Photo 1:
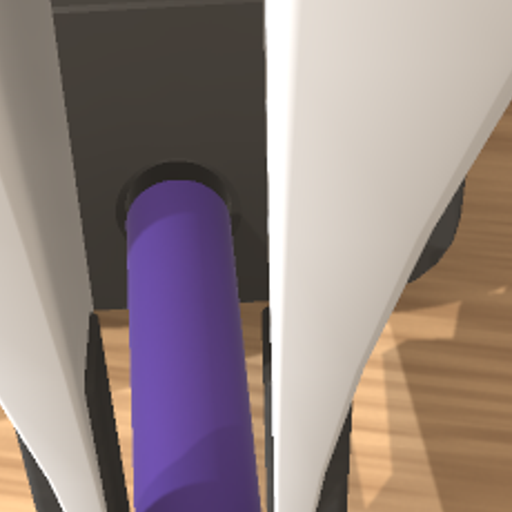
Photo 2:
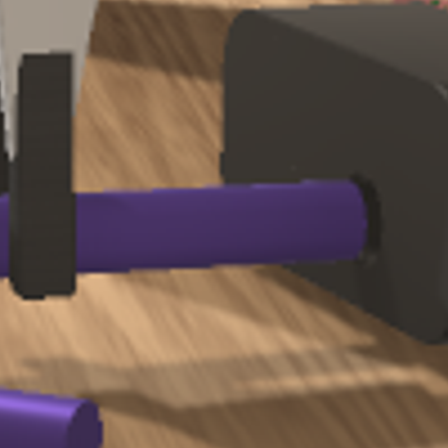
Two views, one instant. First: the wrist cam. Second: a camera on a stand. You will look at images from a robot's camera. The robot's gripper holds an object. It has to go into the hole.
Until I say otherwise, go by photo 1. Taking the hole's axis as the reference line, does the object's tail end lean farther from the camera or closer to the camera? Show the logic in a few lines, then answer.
If it were straight, the object would be seen about 37° from end-on
It's seen about 36° from end-on
Its tail end leans 37 - 36 = 1° closer to the camera, so its tip points farther from the camera
Answer: closer
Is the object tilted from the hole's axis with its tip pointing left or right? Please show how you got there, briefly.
Tip at [178, 225]
30 mm back along its center line: [189, 387]
If it were straight, that would be at [181, 392]
The difference has a component of 8.4 px right
At about 8.79 px/mm, that's 8.4 / 8.79 = 1.0 mm
Its tail end leans asin(1.0 / 30) = 2° that way, so its tip points left
Answer: left
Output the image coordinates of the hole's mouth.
[178, 213]
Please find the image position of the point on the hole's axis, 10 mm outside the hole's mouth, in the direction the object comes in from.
[179, 264]
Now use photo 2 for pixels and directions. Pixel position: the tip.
[348, 220]
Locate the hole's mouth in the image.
[361, 219]
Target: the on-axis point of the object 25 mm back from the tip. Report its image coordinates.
[212, 227]
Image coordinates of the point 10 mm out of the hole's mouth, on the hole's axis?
[307, 223]
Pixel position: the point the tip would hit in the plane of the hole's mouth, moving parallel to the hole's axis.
[361, 219]
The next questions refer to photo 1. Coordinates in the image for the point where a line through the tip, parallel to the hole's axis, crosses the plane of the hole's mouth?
[178, 213]
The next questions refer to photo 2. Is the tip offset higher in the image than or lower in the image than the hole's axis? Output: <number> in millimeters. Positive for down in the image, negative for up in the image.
0.0
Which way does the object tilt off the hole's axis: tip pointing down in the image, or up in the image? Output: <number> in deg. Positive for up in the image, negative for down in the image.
-1
